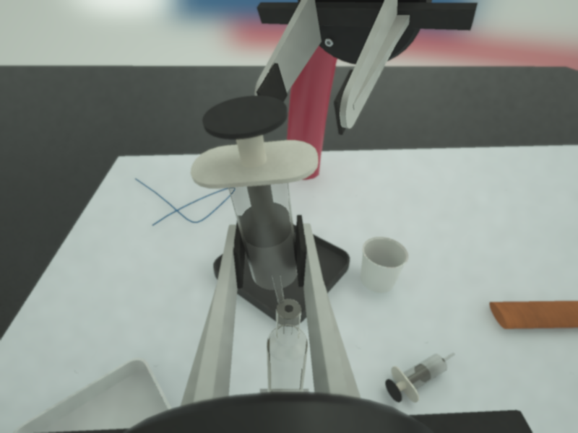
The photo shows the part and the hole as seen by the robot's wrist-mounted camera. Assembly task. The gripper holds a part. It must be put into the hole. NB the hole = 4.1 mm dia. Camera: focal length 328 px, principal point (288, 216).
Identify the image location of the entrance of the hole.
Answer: (288, 308)

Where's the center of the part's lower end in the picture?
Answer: (281, 300)

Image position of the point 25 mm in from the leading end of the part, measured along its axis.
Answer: (274, 265)

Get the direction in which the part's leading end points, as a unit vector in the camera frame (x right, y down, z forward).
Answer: [0.09, 0.73, 0.67]

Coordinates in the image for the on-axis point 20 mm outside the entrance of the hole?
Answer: (290, 278)

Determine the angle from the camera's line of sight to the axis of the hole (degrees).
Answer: 36

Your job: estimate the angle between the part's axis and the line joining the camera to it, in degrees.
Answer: 34

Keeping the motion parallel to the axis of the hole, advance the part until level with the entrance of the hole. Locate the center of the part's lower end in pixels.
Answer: (280, 303)

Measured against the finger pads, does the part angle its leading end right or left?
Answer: Right

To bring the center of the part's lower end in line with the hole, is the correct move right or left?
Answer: Right

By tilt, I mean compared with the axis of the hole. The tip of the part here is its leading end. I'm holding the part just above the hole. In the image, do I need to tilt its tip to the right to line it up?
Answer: No

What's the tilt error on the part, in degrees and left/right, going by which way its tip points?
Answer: 7° right

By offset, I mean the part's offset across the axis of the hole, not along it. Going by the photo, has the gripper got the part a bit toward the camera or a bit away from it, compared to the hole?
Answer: A bit away from the camera, 2 mm.

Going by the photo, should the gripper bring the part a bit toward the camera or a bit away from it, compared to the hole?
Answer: A bit toward the camera, 2 mm.

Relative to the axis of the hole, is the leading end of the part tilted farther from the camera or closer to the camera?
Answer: Farther

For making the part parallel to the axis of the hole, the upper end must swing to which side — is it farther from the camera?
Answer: Yes

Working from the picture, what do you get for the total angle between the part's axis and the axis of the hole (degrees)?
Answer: 8
